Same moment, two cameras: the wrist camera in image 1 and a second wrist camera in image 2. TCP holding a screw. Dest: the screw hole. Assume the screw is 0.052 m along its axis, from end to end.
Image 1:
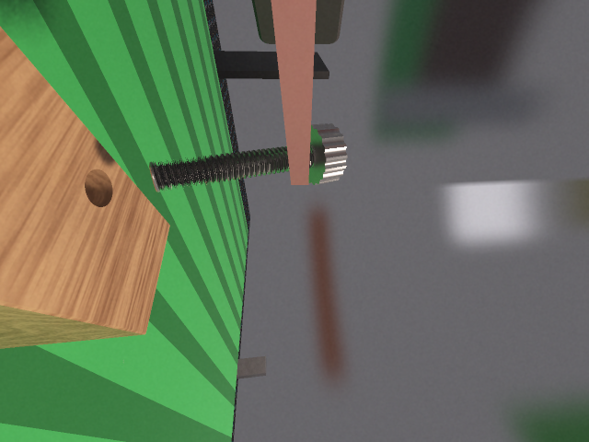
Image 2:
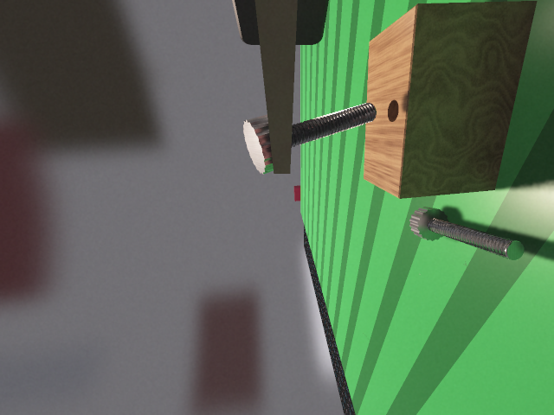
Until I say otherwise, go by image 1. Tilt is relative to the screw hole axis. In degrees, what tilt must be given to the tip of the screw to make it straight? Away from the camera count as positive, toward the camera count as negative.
+20°
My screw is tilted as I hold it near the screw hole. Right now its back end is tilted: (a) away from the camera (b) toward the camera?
a
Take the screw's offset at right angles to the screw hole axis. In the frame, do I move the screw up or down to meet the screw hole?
down
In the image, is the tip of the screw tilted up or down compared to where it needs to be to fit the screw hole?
down
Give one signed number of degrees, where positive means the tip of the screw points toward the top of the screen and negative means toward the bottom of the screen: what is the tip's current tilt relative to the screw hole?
-7
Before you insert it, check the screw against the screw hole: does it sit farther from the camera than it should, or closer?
Farther
